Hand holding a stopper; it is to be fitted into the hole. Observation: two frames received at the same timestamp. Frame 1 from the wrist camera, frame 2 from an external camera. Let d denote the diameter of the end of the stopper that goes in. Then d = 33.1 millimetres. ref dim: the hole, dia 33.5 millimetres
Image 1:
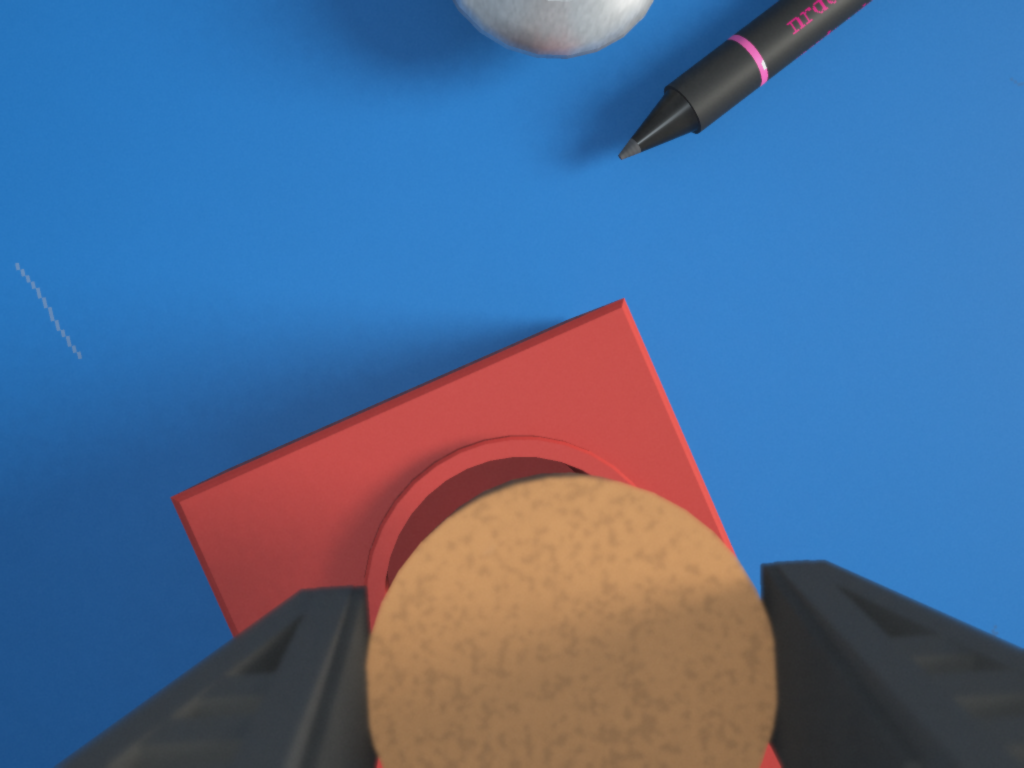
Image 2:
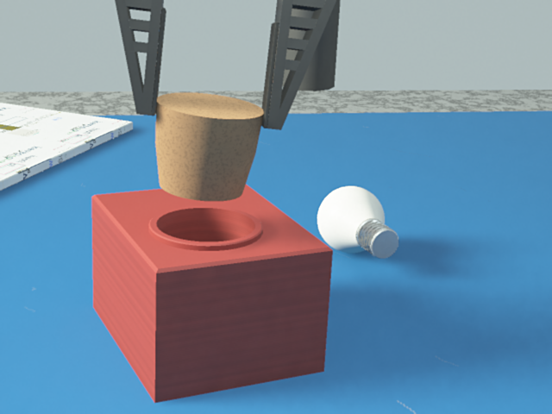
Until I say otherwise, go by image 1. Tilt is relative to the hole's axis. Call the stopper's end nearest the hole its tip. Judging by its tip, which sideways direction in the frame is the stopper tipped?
Right

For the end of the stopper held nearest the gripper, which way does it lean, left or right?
left

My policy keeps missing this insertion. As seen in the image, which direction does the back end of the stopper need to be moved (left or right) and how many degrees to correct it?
Right, 5 degrees

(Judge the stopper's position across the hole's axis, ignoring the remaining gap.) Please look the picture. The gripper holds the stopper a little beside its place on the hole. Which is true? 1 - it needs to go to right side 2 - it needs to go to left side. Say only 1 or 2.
2

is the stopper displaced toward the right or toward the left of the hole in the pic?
toward the right

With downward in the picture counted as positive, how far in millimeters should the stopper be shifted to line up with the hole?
+0.7 mm
